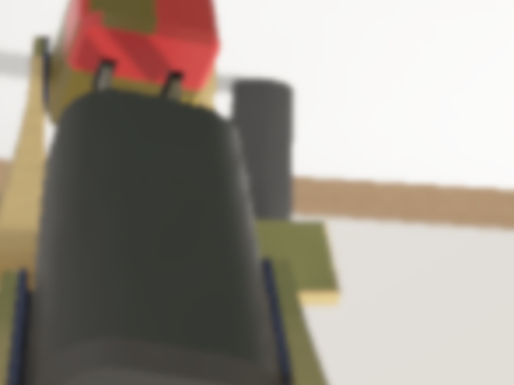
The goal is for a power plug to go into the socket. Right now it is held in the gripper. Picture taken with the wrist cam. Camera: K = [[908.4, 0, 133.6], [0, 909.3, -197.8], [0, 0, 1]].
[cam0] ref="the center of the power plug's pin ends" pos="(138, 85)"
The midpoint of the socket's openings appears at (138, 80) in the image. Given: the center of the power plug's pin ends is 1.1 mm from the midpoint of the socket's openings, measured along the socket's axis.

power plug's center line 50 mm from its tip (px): (148, 342)
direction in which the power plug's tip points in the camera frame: [-0.02, -0.38, 0.92]
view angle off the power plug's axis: 40 degrees
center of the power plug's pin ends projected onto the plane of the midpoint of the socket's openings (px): (137, 80)

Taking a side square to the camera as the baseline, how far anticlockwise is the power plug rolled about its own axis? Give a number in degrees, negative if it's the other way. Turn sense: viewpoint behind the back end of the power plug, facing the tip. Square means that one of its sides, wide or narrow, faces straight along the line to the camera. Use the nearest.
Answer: -17

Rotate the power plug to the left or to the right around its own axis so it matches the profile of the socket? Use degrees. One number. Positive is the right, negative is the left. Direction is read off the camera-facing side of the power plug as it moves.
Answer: 0

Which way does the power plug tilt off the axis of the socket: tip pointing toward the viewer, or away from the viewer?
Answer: away

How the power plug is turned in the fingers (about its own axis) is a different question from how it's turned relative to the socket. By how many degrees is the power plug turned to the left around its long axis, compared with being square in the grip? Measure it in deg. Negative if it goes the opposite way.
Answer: -17
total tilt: 8 degrees
